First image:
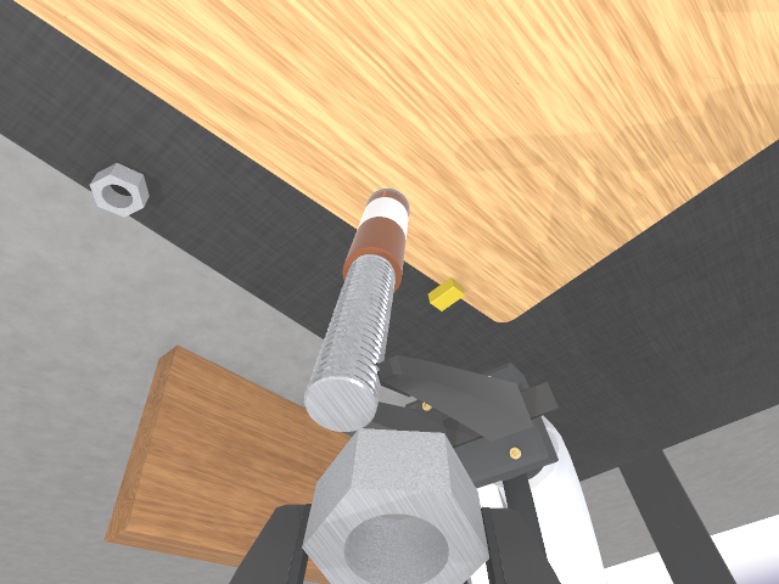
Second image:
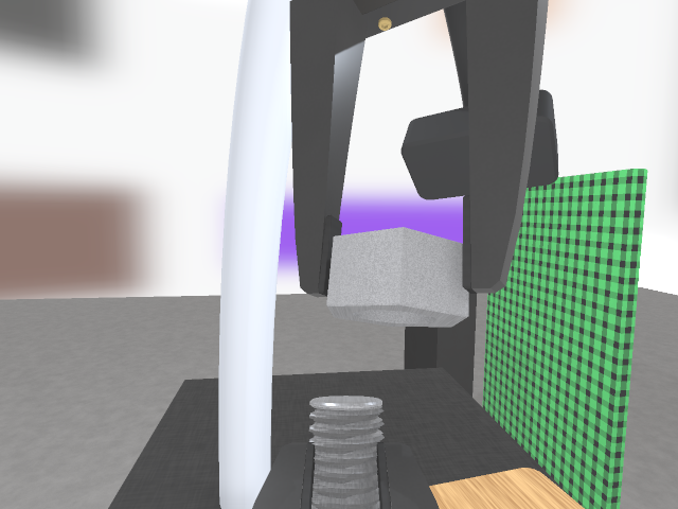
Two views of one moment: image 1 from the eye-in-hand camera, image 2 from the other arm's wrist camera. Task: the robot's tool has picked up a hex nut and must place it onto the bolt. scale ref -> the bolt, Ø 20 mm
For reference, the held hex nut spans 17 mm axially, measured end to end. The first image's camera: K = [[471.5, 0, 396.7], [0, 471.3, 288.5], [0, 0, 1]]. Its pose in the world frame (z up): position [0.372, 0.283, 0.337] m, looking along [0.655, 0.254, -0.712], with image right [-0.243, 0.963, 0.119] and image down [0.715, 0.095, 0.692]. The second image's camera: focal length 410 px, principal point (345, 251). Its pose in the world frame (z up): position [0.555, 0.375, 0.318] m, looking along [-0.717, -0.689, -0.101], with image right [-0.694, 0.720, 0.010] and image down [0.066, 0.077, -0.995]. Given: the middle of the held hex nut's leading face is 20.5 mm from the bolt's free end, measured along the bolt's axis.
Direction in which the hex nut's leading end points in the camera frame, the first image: [0.01, -0.38, 0.92]
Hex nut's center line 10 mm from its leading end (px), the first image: (396, 522)
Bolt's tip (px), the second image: (346, 399)
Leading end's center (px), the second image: (394, 317)
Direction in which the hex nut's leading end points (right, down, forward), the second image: [-0.09, 0.95, -0.29]
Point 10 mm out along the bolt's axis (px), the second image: (346, 360)
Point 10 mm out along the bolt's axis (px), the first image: (333, 434)
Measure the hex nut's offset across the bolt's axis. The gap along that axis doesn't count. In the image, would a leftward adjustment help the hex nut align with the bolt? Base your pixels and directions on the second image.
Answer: Yes
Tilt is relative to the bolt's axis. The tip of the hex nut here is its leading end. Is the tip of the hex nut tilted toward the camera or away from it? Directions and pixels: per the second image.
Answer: toward
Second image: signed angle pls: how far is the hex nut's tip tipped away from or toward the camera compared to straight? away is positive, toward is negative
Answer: -4°
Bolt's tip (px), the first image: (340, 406)
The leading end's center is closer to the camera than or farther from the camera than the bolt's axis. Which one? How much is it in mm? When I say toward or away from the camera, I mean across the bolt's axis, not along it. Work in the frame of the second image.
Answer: 11.6 mm closer
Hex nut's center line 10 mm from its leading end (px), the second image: (396, 278)
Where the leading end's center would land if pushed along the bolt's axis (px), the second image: (396, 405)
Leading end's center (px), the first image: (397, 486)
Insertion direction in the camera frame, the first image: [0.06, -0.46, 0.88]
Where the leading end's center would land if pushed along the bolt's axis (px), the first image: (401, 422)
